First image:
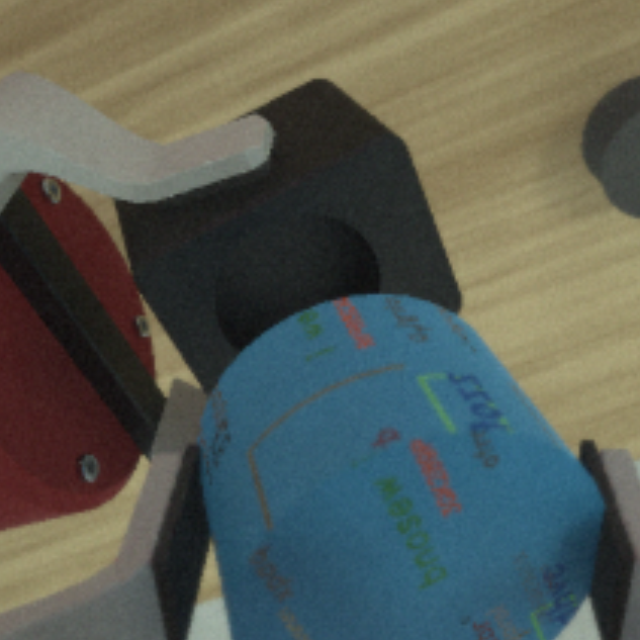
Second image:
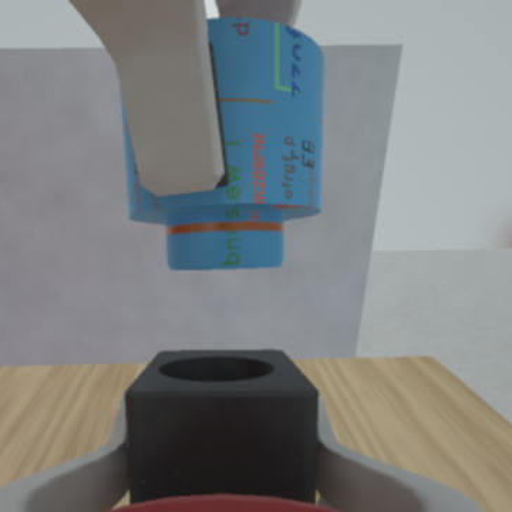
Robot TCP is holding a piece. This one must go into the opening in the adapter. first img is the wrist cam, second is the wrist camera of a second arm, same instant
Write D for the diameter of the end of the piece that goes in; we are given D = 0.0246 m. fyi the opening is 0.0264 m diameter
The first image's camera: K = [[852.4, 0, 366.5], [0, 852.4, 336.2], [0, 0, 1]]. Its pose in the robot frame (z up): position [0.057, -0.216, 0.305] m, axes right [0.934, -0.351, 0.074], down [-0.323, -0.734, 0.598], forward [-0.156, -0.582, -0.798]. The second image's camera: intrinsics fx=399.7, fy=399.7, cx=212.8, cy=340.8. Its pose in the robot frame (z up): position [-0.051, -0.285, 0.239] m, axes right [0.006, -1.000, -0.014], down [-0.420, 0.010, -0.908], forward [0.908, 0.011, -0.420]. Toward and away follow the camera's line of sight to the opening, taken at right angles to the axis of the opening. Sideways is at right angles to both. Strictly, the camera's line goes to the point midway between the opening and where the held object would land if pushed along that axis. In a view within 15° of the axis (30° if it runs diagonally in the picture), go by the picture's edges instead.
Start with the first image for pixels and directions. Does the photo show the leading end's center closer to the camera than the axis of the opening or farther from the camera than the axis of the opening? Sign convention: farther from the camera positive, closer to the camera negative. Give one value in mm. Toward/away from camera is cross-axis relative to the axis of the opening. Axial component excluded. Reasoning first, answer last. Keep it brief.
The first image: leading end at [334, 388], opening at [300, 294]
The second image: leading end at [225, 268], opening at [216, 367]
Let g be the gap along the axis, d the offset away from the first image's camera, and s the offset to the right in the first image
s ≈ -2.4 mm
In the first image it looks 13.2 mm out along the axis: 0.52 g + 0.86 d + 0.02 s = 13.2
In the second image it looks 21.1 mm out along the axis: 0.98 g + 0.01 d + 0.21 s = 21.1
Solving: g = 22.0 mm, d = 2.1 mm
Answer: 2.1
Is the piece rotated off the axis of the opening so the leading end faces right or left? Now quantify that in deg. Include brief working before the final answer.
Leading end at [334, 388]
30 mm back along its center line: [406, 543]
If it were straight, that would be at [420, 539]
The difference has a component of 13.6 px left
At about 9.51 px/mm, that's 13.6 / 9.51 = 1.4 mm
Its rear end leans asin(1.4 / 30) = 3° that way, so its leading end points right
Answer: 3 degrees right
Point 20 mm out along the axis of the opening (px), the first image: [339, 360]
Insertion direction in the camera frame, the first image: [-0.33, -0.48, 0.81]
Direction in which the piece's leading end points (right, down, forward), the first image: [-0.28, -0.50, 0.82]
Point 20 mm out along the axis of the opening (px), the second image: [215, 278]
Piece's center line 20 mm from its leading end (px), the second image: [223, 168]
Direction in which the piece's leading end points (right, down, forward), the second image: [0.03, 0.98, 0.20]
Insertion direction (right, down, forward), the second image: [0.01, 0.99, 0.15]
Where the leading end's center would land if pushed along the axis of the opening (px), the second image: [226, 369]
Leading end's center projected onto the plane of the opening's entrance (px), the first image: [292, 312]
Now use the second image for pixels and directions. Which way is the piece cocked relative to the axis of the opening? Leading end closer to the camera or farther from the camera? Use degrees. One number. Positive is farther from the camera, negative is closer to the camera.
3
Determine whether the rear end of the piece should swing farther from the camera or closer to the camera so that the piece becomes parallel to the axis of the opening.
Farther
